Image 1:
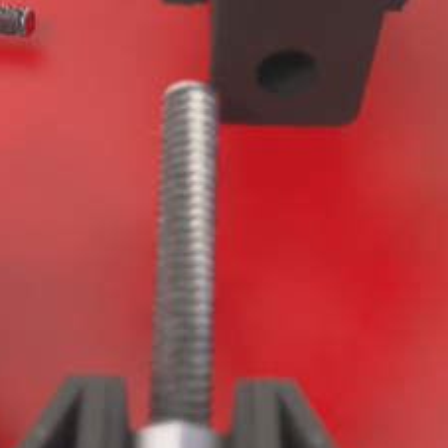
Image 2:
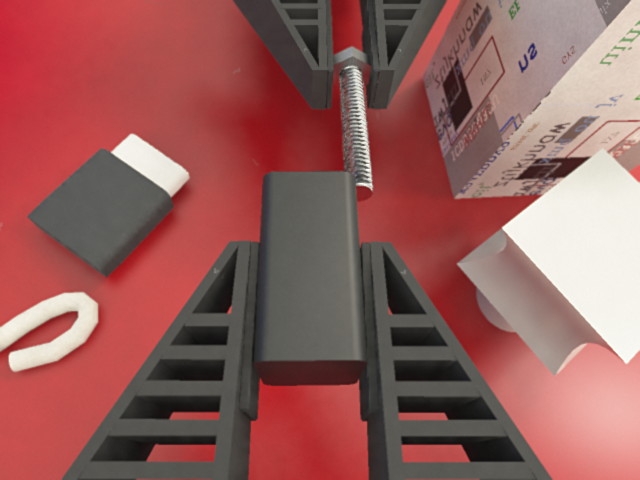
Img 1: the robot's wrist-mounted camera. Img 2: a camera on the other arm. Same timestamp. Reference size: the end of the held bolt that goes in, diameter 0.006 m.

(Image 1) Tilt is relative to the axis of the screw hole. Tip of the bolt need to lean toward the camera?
No

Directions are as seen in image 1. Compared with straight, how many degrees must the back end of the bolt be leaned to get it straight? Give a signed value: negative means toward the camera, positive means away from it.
-5°

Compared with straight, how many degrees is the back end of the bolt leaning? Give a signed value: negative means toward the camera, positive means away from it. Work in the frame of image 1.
+5°

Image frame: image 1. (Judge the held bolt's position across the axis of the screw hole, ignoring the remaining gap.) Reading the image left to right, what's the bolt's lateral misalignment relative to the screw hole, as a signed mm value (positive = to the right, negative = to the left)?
-9.9 mm

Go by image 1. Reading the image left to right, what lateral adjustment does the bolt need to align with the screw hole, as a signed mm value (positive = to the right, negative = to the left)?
+9.9 mm

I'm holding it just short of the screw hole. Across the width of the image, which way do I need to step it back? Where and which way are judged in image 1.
To the right.
